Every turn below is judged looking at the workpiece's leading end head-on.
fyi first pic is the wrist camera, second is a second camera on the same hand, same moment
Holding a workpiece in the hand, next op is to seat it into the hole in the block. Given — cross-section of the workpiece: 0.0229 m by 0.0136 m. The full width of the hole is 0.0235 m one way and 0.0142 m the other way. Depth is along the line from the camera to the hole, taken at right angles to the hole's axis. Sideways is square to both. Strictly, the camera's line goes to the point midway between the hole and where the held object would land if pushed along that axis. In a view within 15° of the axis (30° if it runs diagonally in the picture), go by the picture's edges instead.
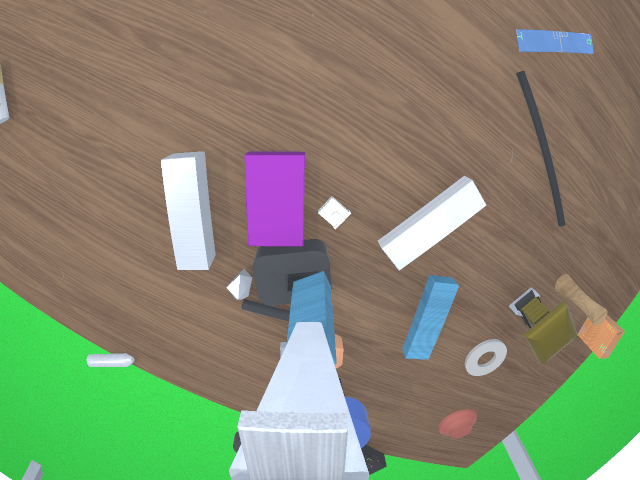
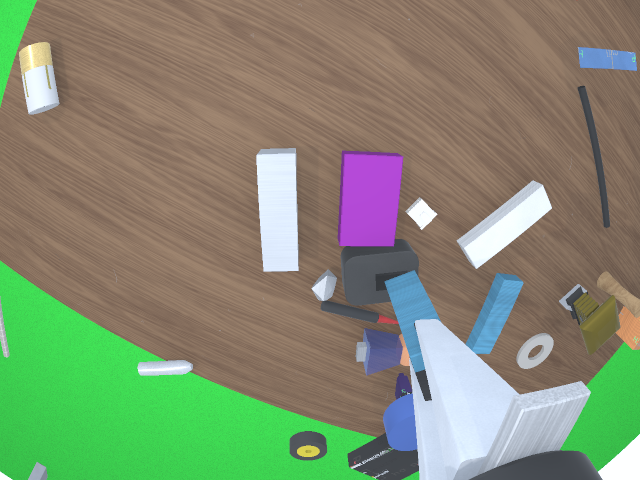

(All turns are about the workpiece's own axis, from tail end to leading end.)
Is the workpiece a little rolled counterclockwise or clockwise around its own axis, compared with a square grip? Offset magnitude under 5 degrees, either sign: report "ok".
Clockwise
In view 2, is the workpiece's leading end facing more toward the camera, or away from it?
Away
